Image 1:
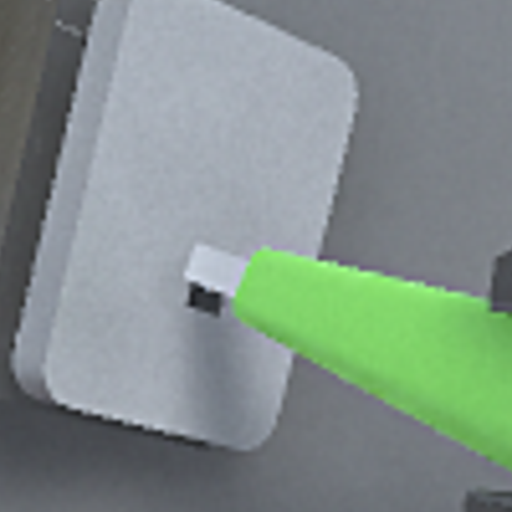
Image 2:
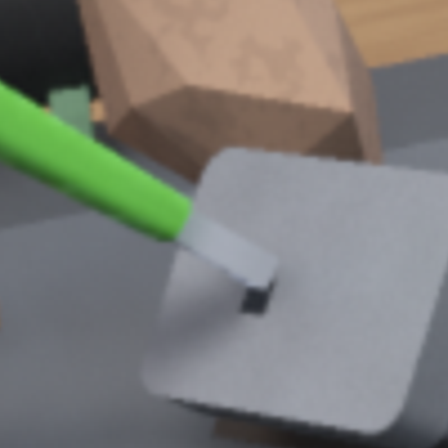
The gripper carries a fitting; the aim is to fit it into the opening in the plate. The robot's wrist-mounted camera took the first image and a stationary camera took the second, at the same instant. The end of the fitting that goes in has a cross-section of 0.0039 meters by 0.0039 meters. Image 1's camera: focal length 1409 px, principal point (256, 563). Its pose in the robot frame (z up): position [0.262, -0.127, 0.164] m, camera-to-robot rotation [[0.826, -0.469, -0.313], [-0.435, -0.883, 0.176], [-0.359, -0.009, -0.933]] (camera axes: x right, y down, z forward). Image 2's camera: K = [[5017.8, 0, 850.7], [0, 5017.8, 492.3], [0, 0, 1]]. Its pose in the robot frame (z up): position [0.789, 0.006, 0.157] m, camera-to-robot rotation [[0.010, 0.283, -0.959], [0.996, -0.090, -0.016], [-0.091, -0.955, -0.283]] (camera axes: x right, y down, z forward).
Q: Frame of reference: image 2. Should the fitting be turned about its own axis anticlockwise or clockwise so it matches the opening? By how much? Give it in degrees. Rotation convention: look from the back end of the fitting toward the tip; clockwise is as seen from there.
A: Hard to tell from this view: probably between 19° clockwise and 15° anticlockwise. I'd look again from closer, or from another side.
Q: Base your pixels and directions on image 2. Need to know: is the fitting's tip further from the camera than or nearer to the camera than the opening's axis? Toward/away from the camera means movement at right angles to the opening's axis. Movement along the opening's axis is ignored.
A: nearer
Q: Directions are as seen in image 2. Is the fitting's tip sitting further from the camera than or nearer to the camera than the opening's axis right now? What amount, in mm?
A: 1.7 mm nearer
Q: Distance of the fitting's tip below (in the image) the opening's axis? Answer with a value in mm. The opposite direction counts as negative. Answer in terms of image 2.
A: -2.8
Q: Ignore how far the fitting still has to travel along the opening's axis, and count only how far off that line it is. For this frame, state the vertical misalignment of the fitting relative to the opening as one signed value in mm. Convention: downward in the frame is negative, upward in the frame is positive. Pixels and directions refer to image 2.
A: +2.8 mm
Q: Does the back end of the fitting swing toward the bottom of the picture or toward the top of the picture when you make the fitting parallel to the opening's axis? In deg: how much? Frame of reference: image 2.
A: 4° down
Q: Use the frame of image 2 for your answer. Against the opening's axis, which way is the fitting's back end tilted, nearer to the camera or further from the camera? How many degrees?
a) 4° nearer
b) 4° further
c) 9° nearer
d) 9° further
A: d
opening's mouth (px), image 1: (207, 291)
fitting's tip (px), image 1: (204, 266)
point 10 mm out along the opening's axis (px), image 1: (258, 297)
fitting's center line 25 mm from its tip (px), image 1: (314, 308)
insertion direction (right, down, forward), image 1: [-0.57, -0.21, 0.80]
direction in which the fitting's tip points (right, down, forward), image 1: [-0.44, -0.33, 0.83]
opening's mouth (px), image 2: (257, 296)
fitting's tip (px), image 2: (264, 272)
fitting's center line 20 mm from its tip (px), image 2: (131, 198)
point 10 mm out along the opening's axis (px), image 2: (196, 268)
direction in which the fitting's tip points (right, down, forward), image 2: [0.68, 0.40, 0.61]
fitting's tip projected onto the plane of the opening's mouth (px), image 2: (276, 278)
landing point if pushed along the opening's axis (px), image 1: (194, 265)
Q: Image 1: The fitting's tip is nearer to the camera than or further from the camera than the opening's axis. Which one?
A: nearer
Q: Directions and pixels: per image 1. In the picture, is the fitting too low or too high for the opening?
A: It's too high in the picture.
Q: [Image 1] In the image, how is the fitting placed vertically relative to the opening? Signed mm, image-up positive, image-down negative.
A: +2.6 mm
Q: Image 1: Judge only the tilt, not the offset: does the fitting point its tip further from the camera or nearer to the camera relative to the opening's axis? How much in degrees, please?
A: 7° further
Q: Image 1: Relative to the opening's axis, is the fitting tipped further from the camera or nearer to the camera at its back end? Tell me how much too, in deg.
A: 7° nearer
